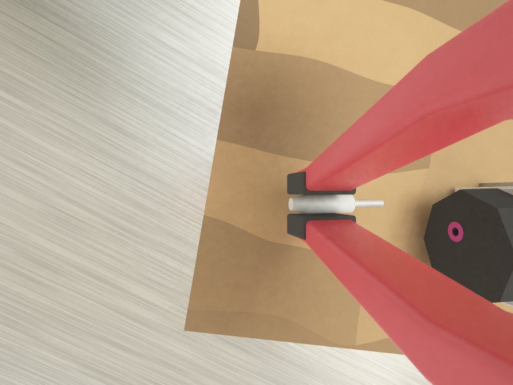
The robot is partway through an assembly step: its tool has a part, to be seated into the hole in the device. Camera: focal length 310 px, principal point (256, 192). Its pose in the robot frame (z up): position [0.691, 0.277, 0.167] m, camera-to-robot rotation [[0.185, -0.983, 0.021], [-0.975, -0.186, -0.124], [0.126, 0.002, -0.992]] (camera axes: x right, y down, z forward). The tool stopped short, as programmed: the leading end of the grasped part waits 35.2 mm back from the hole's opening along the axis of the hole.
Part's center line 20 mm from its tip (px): (346, 203)
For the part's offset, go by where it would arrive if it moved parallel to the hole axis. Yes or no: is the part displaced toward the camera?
No
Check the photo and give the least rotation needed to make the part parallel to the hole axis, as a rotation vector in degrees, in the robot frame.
[-8, -2, 2]
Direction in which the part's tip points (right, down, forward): [0.97, 0.00, 0.26]
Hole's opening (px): (455, 231)
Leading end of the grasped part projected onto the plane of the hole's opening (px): (446, 201)
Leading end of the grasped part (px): (382, 203)
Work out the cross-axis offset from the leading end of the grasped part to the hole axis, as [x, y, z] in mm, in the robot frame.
[-14.7, -3.2, 5.2]
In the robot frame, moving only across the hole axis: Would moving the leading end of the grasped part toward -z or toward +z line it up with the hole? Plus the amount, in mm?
5 mm +z
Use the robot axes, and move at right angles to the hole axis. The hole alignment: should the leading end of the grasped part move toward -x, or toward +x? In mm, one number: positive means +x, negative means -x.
-15
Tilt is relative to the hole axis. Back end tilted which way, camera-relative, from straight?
Toward the camera.
